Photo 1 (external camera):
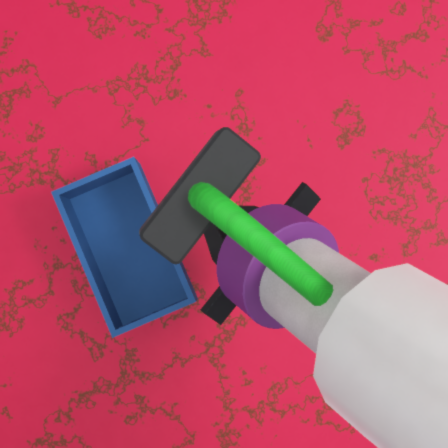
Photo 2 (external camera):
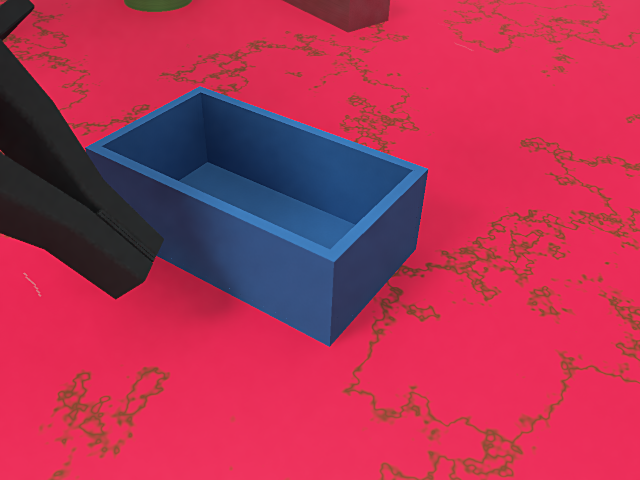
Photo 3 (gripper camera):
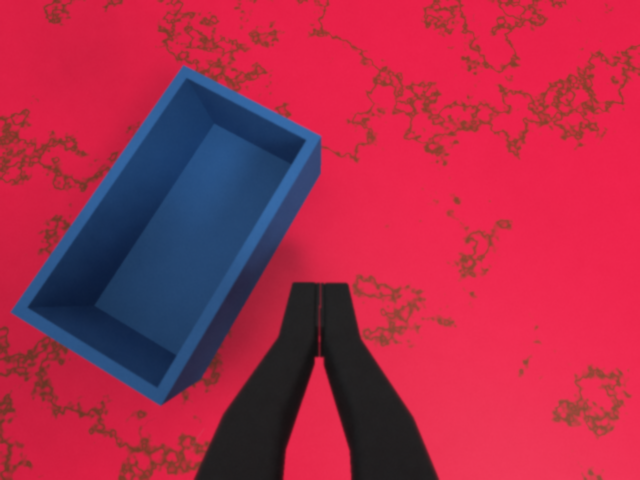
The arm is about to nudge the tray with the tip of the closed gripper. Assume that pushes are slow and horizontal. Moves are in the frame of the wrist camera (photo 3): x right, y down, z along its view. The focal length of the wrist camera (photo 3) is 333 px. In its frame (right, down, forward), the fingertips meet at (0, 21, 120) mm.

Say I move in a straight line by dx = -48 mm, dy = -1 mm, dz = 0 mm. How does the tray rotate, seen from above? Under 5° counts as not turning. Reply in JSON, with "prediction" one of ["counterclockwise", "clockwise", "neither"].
{"prediction": "clockwise"}
